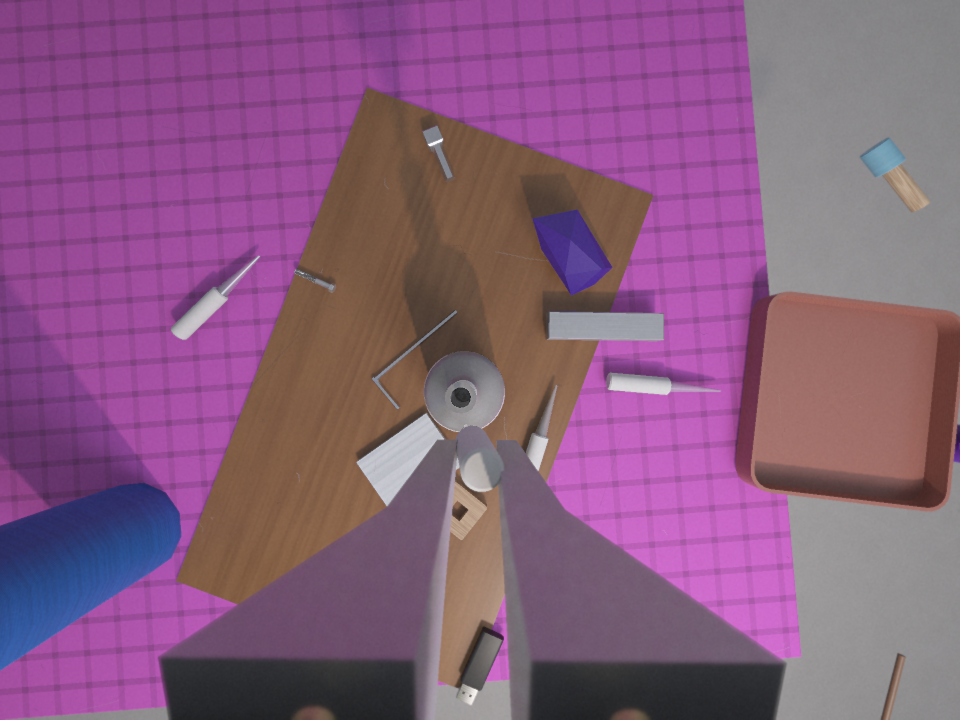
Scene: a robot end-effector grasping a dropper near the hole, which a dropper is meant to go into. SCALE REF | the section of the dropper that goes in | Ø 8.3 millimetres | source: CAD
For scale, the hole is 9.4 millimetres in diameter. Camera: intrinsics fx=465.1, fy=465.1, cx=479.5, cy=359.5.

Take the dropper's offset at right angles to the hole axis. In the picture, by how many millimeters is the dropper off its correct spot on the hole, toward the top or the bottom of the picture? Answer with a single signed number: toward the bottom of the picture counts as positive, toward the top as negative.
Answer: +12.5 mm
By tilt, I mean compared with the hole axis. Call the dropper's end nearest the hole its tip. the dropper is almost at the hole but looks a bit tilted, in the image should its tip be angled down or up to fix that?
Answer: its tip should be angled down.
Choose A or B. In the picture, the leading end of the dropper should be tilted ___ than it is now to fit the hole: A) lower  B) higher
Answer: A
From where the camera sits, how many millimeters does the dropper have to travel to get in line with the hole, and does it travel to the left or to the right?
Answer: 2.6 mm, to the left
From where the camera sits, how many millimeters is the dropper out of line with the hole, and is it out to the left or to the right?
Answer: 2.6 mm, to the right
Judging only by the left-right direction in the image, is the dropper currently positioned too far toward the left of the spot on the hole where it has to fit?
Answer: No
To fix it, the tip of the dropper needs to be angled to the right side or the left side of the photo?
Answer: It needs to be angled to the right side.
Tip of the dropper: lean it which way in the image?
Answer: Right
